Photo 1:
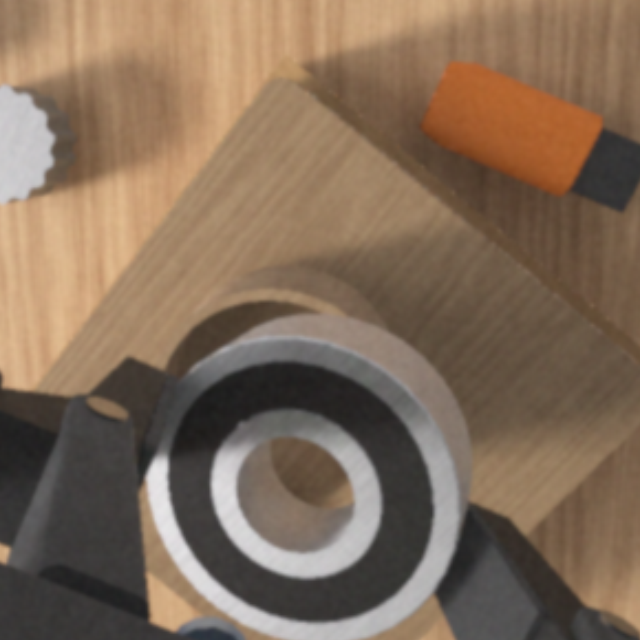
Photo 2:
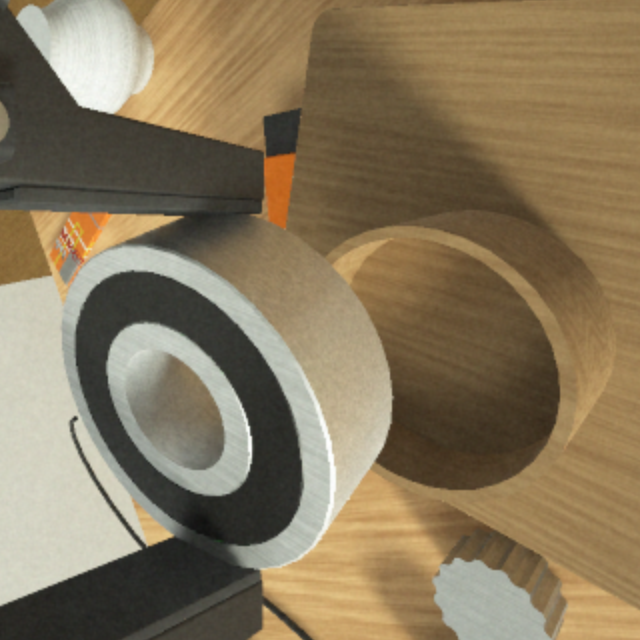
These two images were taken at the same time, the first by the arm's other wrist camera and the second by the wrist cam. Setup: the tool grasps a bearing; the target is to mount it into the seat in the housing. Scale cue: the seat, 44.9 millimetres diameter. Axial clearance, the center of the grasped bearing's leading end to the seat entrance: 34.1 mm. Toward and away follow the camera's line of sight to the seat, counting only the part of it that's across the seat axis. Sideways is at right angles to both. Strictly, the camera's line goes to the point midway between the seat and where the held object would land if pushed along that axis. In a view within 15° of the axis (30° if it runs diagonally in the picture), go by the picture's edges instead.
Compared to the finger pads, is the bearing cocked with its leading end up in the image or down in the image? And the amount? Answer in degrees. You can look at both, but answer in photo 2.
up, 17°
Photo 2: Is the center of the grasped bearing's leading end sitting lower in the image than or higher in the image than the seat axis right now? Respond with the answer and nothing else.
higher
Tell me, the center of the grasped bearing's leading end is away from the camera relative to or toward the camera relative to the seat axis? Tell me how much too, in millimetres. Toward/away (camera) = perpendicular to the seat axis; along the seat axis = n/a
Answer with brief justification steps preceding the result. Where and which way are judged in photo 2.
Photo 2: leading end at (241, 355), seat at (410, 362)
Photo 1: leading end at (322, 456), seat at (270, 414)
Let g be the gap along the axis, d the offset away from photo 2's camera, and s the offset downward in photo 2
s ≈ -12.9 mm
In photo 2 it looks 18.9 mm out along the axis: 0.51 g + 0.85 d + 0.1 s = 18.9
In photo 1 it looks 2.9 mm out along the axis: 0.33 g - 0.83 d + 0.44 s = 2.9
Solving: g = 34.2 mm, d = 3.3 mm
So: away, 3.3 mm
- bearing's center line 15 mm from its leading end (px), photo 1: (295, 493)
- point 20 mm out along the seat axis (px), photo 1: (255, 450)
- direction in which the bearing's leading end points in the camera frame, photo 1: [0.33, -0.21, 0.92]
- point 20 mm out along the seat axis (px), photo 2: (353, 399)
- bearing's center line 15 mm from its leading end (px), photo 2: (175, 406)
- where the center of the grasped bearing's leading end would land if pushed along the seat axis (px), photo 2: (357, 307)
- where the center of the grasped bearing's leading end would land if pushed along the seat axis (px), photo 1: (335, 392)
